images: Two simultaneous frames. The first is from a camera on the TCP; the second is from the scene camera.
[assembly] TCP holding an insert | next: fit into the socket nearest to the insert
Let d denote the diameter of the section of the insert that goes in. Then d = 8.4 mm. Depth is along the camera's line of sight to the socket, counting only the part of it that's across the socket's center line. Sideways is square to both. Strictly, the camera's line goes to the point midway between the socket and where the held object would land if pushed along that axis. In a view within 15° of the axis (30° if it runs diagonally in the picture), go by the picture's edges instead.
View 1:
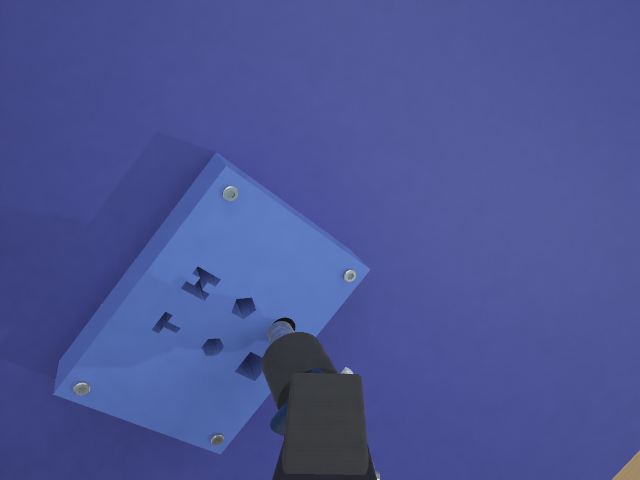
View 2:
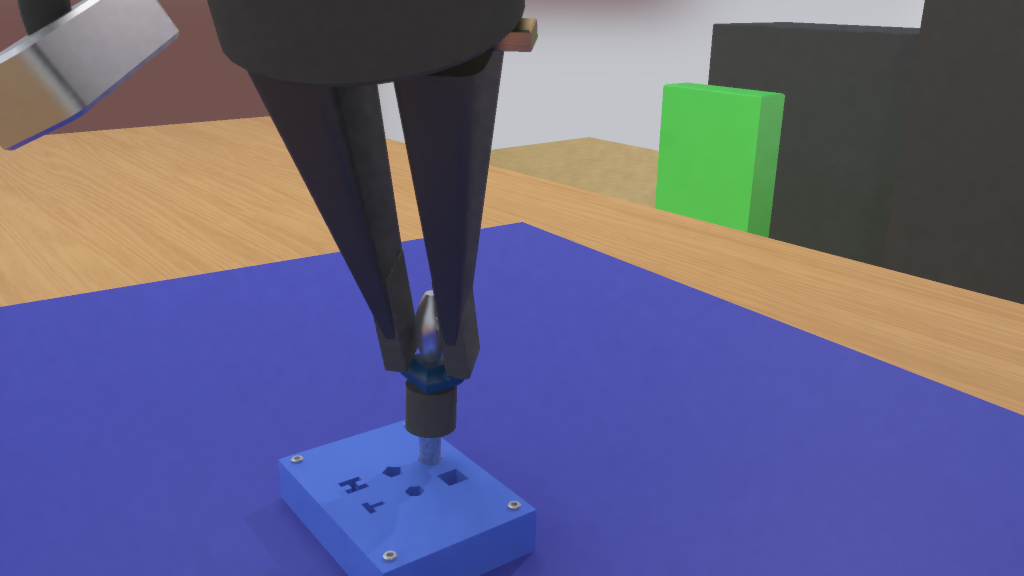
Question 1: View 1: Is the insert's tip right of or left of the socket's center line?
Left
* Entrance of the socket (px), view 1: [282, 329]
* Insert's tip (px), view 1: [279, 331]
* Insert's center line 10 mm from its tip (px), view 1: [288, 349]
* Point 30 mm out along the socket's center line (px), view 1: [312, 386]
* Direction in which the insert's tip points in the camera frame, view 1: [-0.34, -0.41, 0.85]
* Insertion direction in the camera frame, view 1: [-0.34, -0.38, 0.86]
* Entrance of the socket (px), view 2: [430, 458]
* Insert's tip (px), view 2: [430, 459]
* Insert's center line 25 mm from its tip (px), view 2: [431, 400]
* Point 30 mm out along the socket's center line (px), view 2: [428, 387]
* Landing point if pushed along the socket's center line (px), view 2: [430, 460]
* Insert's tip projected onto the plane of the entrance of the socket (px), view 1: [279, 331]
